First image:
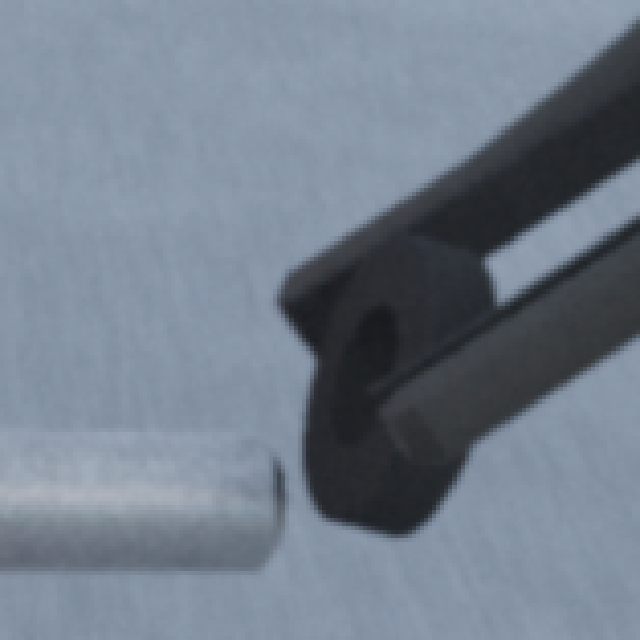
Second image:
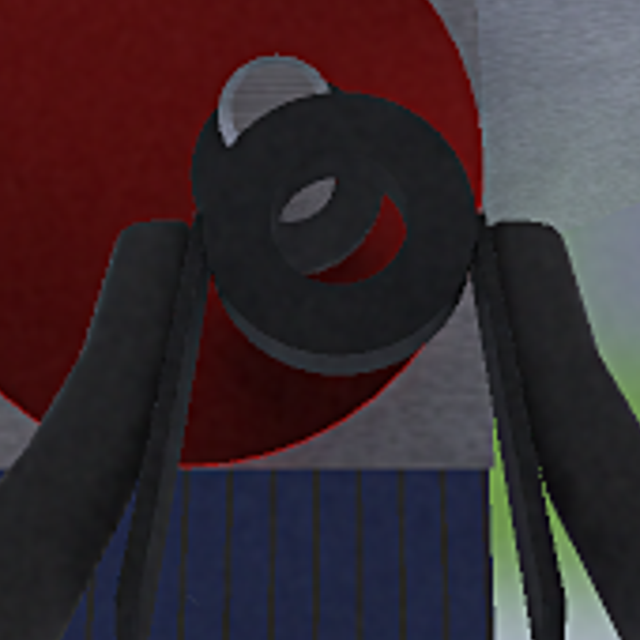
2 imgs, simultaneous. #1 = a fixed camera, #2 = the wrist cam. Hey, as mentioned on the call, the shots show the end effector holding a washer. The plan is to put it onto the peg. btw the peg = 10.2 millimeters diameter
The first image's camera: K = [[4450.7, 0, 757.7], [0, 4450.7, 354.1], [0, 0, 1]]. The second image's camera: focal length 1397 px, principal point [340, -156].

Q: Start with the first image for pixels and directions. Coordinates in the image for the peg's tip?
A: [272, 504]
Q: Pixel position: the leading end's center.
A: [364, 376]
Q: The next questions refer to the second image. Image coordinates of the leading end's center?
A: [340, 240]
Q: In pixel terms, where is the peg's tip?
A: [275, 109]
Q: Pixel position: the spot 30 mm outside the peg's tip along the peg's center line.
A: [256, 20]
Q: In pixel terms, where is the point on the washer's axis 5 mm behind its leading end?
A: [339, 217]
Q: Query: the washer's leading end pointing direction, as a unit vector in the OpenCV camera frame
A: [0.02, 0.60, 0.80]
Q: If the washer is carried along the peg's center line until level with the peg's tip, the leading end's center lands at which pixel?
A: [340, 246]
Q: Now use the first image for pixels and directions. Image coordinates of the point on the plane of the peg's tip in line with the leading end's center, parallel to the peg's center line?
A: [307, 375]
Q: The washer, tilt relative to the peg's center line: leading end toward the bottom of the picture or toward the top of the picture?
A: up
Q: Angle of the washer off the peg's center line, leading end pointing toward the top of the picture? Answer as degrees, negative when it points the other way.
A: 13
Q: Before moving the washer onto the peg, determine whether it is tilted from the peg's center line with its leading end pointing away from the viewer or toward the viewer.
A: toward
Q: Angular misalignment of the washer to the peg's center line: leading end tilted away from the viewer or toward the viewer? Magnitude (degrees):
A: toward, 6°
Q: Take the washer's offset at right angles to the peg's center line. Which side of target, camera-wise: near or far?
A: Near.
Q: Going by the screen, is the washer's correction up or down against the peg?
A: The correction is down on the screen.
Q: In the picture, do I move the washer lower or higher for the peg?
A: Move it lower in the picture.
